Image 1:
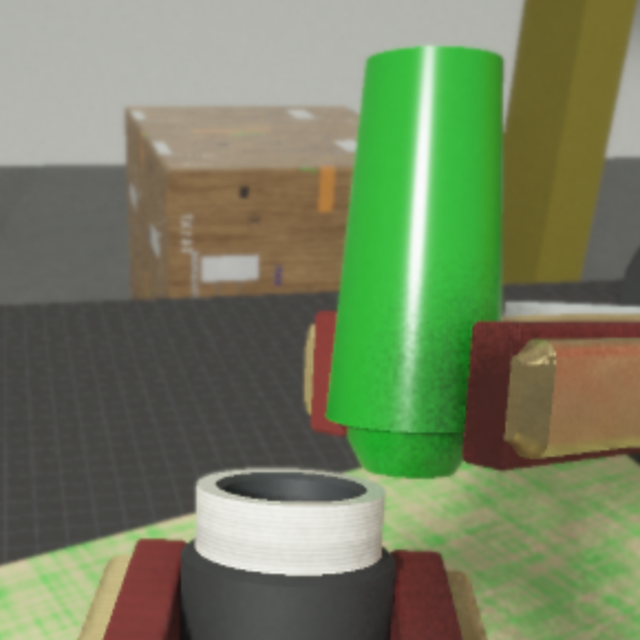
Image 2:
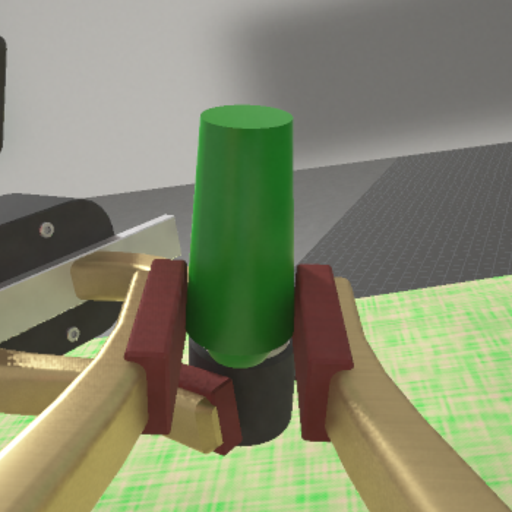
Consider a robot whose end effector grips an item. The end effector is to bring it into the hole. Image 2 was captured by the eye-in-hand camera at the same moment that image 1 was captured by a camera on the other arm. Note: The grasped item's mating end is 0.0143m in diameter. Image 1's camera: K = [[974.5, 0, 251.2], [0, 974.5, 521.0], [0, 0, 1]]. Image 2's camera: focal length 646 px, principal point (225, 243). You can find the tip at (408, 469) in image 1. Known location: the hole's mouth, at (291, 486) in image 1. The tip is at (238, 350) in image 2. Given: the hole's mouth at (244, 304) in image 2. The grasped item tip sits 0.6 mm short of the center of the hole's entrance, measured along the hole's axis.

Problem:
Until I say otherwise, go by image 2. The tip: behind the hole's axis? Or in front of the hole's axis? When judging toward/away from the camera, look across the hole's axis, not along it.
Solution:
In front

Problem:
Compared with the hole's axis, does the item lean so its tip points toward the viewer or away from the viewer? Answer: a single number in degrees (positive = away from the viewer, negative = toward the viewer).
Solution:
-1
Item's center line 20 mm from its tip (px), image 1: (419, 288)
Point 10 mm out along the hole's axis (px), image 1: (295, 390)
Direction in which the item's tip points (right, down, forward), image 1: [-0.02, 0.97, 0.24]
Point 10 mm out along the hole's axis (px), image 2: (245, 261)
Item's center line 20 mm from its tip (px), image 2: (242, 250)
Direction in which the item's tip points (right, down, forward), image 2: [-0.02, 0.90, 0.43]
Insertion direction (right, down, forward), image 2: [-0.02, 0.89, 0.45]
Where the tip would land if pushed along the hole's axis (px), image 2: (238, 353)
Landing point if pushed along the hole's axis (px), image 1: (408, 474)
